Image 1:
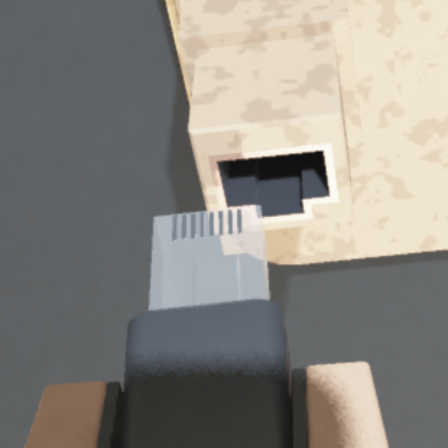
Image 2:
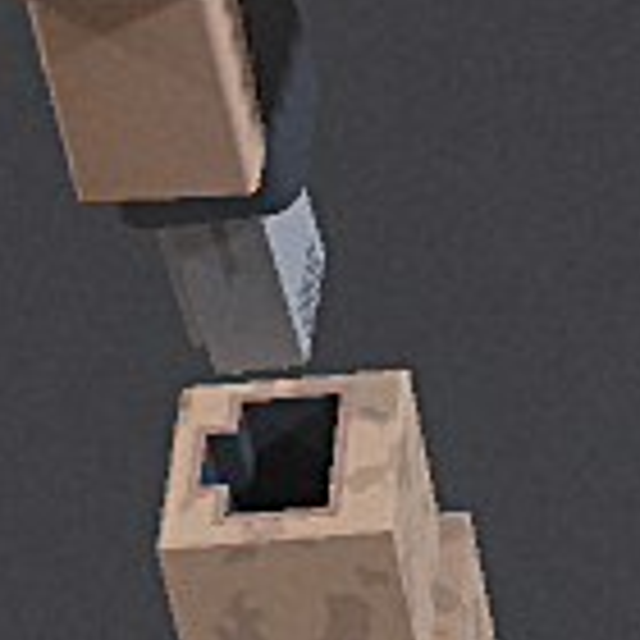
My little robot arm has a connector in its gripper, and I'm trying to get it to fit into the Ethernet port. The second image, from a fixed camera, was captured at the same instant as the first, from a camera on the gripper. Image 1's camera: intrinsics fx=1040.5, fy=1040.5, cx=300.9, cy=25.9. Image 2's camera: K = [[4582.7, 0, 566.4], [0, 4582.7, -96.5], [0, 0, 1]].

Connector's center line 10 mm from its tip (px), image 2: (239, 210)
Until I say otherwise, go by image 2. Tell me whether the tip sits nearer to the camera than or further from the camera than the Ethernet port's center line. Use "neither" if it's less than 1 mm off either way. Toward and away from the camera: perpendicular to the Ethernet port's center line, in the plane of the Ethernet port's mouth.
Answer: Further
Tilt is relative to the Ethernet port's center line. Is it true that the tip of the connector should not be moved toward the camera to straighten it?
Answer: No
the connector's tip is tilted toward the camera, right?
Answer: no
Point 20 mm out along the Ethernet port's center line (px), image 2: (233, 232)
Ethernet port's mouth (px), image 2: (283, 453)
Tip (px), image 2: (271, 315)
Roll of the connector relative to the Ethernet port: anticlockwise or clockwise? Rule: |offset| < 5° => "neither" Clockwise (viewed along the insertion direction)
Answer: neither
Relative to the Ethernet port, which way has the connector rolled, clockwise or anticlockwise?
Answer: Clockwise
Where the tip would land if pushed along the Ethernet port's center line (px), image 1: (213, 187)
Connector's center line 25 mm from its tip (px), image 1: (212, 435)
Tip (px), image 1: (211, 229)
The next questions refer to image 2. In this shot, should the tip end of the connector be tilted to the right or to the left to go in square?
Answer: It should be tilted to the left.
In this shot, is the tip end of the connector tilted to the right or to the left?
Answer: It's tilted to the right.
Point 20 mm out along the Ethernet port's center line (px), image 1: (274, 315)
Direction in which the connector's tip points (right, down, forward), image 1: [-0.07, -0.59, 0.80]
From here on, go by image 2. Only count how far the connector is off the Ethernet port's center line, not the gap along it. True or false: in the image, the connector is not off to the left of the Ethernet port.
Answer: True
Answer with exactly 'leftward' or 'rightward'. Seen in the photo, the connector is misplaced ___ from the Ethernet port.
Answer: rightward
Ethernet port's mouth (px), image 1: (274, 179)
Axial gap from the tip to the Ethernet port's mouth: 7 mm
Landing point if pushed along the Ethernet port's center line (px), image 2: (287, 389)
